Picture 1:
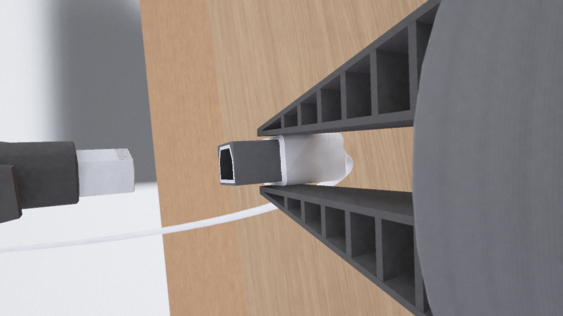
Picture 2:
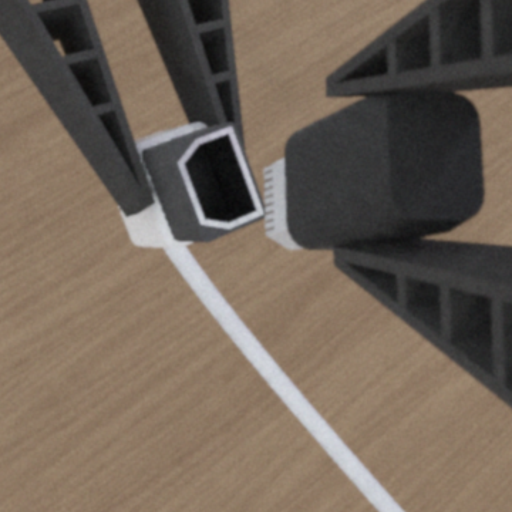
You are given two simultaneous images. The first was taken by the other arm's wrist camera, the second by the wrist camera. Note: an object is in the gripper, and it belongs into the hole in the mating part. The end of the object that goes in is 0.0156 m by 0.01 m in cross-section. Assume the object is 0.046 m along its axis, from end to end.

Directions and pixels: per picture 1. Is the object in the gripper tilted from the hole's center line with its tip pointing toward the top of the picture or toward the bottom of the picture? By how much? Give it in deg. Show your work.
Tip at (130, 168)
20 mm back along its center line: (58, 172)
If it were straight, that would be at (58, 172)
The difference has a component of 0.3 px toward the top of the picture
At about 3.34 px/mm, that's 0.3 / 3.34 = 0.1 mm
Its tail end leans asin(0.1 / 20) = 0° that way
Answer: 0°
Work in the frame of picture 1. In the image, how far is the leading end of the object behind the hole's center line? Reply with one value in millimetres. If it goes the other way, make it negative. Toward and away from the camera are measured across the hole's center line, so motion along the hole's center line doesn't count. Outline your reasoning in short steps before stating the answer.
Picture 1: tip at (130, 168), hole at (225, 164)
Picture 2: tip at (292, 202), hole at (219, 181)
Let g be the gap along the axis, d the offset away from picture 1's camera, and s the offset downward in picture 1
s ≈ -0.8 mm
In picture 1 it looks 30.5 mm out along the axis: 0.96 g + 0.26 d = 30.5
In picture 2 it looks 4.7 mm across the axis (down is positive): 0.97 d - 0.25 s = 4.7
Solving: g = 30.5 mm, d = 4.6 mm
Answer: 4.6
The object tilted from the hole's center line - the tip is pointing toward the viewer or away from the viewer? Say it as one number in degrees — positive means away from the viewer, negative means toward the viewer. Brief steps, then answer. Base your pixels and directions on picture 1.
Tip at (130, 168)
20 mm back along its center line: (58, 172)
If it were straight, that would be at (58, 172)
The difference has a component of 1.2 px toward the viewer
At about 0.48 px/mm, that's 1.2 / 0.48 = 2.5 mm
Its tail end leans asin(2.5 / 20) = 7° that way, so its tip points away from the viewer
Answer: 7
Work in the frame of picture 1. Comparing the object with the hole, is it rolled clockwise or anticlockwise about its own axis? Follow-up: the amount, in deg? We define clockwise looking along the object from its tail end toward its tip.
clockwise, 23°
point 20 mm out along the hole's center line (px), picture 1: (165, 168)
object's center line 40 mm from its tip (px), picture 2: (411, 163)
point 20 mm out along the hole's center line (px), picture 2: (261, 177)
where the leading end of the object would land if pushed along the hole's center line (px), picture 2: (223, 205)
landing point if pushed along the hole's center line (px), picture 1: (222, 162)
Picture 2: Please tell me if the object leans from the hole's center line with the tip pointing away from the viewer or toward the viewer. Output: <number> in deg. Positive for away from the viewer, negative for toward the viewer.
2
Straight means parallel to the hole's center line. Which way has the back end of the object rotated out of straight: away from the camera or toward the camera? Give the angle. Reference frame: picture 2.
Toward the camera, 2°
